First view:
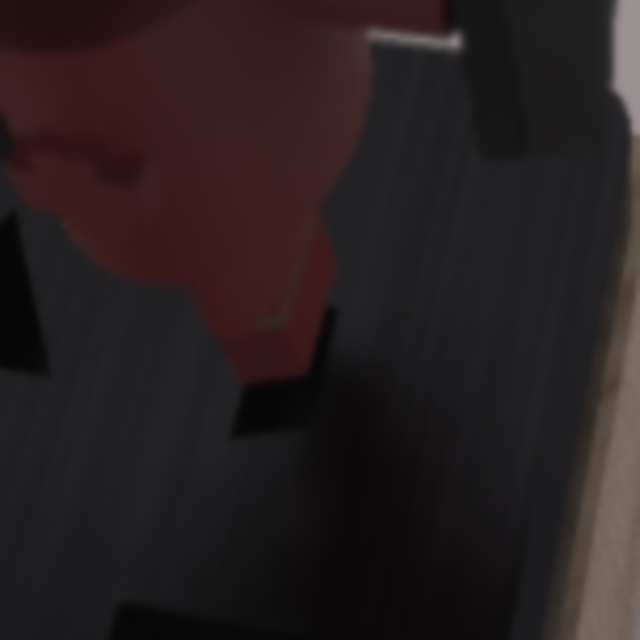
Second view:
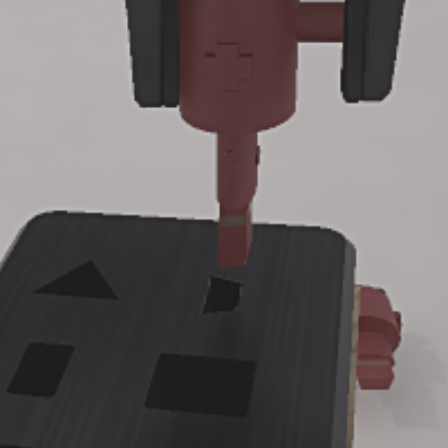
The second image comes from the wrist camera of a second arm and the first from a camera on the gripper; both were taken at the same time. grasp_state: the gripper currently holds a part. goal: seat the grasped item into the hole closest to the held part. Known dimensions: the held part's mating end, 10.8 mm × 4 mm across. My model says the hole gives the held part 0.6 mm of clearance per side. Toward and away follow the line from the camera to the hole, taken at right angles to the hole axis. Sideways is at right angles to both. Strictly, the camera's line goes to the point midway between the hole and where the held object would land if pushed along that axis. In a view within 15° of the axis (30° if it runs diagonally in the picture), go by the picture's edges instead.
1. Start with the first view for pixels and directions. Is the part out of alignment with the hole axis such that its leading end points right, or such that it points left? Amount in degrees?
0°
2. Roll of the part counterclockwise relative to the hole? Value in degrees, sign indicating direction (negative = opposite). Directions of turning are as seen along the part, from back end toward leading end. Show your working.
Across its leading end, its midline runs from [265, 312] to [321, 321]
Matched to the hole, that would run from [265, 312] to [321, 320]
So it's rolled about 1° clockwise
Final answer: -1
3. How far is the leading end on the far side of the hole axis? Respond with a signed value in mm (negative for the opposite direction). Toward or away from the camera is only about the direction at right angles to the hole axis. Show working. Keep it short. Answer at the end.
The first view: leading end at [293, 316], hole at [286, 360]
The second view: leading end at [236, 253], hole at [223, 294]
Let g be the gap along the axis, d the offset away from the first view's camera, and s the offset to the right in the first view
s ≈ 1.5 mm
In the first view it looks 2.4 mm out along the axis: 0.45 g + 0.89 d - 0.01 s = 2.4
In the second view it looks 6.5 mm out along the axis: 0.87 g + 0.44 d + 0.23 s = 6.5
Solving: g = 7.7 mm, d = -1.2 mm
Final answer: -1.2
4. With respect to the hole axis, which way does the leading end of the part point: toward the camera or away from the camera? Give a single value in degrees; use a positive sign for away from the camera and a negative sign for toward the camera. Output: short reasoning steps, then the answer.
Leading end at [293, 316]
30 mm back along its center line: [184, 38]
If it were straight, that would be at [191, 47]
The difference has a component of 11.5 px away from the camera
At about 15.83 px/mm, that's 11.5 / 15.83 = 0.7 mm
Its back end leans asin(0.7 / 30) = 1° that way, so its leading end points toward the camera
Final answer: -1
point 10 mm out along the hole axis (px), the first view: [258, 294]
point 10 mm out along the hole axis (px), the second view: [224, 239]
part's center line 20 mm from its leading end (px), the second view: [237, 135]
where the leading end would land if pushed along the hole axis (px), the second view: [234, 295]
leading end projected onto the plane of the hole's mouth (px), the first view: [312, 366]
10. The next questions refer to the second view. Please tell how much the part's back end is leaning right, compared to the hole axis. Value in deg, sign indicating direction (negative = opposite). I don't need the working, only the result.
-1
